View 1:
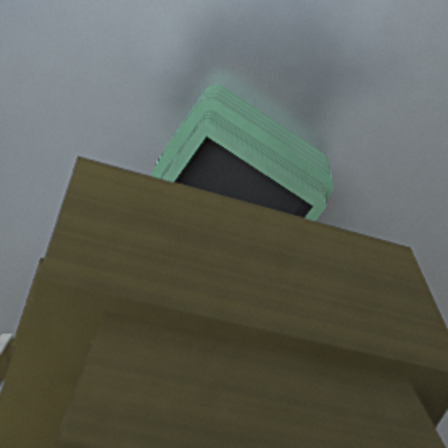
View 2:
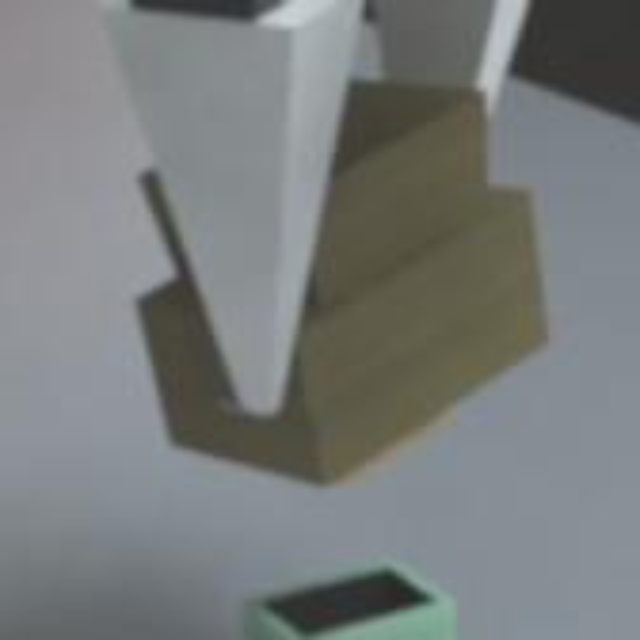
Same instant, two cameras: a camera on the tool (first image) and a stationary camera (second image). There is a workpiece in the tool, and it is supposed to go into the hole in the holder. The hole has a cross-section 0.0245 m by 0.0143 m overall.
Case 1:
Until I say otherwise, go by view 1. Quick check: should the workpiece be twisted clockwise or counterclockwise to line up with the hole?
clockwise
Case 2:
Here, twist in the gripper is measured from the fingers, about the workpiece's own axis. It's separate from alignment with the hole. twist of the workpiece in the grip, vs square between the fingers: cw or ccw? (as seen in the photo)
cw
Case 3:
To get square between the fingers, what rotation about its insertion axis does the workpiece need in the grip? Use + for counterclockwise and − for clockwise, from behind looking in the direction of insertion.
22°
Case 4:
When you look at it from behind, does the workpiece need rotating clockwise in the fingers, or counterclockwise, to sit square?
counterclockwise
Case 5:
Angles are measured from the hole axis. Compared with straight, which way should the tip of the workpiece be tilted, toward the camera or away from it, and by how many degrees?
Away from the camera, 8°
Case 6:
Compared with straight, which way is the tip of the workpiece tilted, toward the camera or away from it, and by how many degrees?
Toward the camera, 8°
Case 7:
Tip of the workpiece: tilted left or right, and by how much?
Left by 8°
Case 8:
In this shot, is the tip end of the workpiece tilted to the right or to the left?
It's tilted to the left.
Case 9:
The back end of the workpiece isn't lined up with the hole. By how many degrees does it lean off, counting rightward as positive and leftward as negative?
+8°
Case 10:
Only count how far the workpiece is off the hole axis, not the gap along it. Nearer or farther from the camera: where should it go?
farther
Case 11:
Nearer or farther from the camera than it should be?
nearer
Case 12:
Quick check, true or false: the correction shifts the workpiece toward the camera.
False
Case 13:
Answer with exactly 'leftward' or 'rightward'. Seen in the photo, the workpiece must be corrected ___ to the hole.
rightward
